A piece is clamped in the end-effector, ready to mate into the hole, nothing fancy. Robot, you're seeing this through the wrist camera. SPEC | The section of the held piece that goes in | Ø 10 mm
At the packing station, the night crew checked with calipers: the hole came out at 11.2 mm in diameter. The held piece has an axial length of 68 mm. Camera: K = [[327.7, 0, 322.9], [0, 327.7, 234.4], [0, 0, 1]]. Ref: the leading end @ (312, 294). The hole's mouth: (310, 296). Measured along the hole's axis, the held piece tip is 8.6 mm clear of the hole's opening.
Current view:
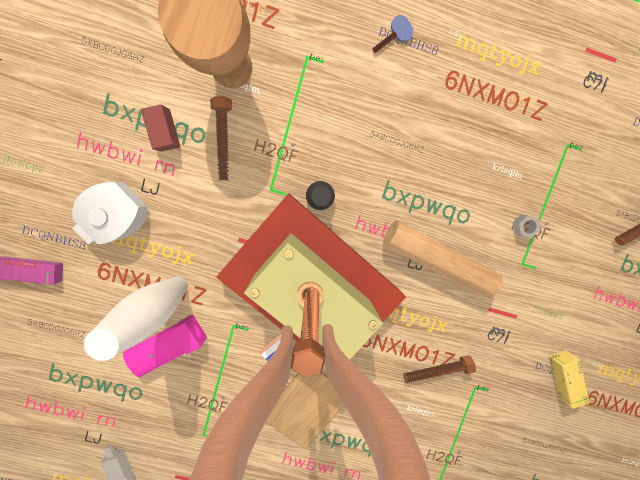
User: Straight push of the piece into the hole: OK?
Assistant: Not yet. Swing the piece's rear end 4 degrees to the right and 11 degrees nearer to the camera, pivoting on its leading end. Shift the piece 0.002 m to the left and 0.004 m further from the camera. Then guide it straight in.
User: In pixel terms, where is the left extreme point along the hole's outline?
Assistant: (302, 296)
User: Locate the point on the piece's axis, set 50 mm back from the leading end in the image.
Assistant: (309, 340)
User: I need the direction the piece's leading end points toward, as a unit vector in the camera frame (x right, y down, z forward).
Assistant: [0.00, -0.33, 0.94]
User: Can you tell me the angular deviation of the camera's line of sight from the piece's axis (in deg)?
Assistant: 29 degrees
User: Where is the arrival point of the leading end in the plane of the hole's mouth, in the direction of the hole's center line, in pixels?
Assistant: (312, 290)
